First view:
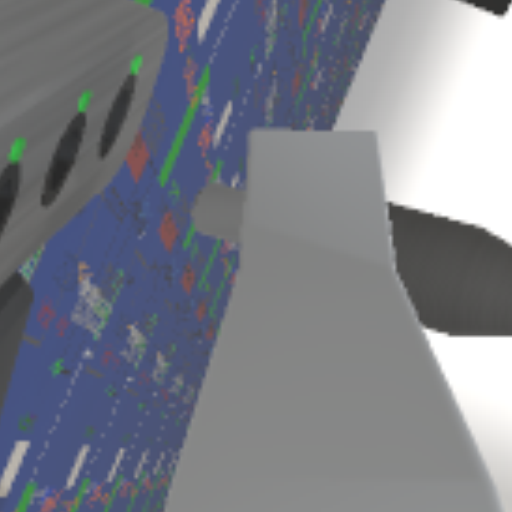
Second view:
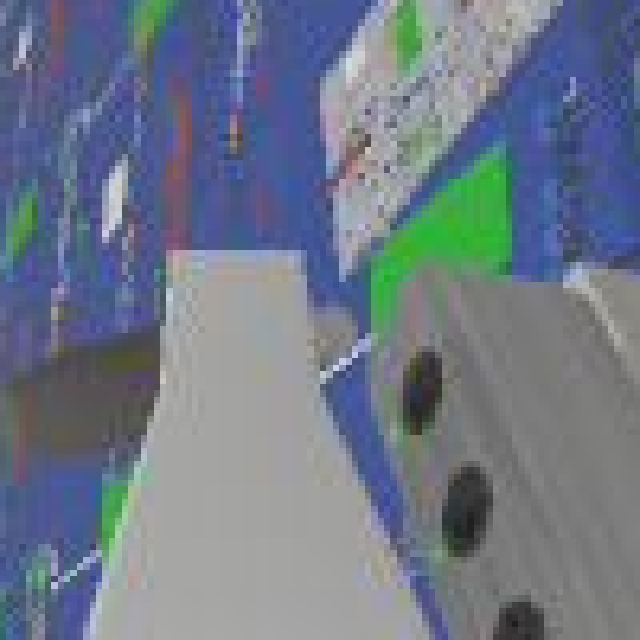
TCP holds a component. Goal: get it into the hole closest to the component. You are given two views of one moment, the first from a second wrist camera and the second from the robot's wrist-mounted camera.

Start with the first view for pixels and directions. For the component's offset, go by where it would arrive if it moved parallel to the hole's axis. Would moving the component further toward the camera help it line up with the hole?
Yes
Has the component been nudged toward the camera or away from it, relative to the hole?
Away from it
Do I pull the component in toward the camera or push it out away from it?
Pull it in toward the camera, 2.4 mm.
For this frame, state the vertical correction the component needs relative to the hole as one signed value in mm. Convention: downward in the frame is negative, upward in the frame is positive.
+5.3 mm
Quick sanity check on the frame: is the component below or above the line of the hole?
Below
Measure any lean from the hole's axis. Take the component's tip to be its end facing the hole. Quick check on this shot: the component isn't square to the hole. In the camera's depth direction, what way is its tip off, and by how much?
Away from the camera, 23°
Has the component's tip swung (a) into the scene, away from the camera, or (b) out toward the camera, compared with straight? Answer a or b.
a
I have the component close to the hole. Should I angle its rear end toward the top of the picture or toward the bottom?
Bottom
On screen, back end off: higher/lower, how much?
Higher, 6°
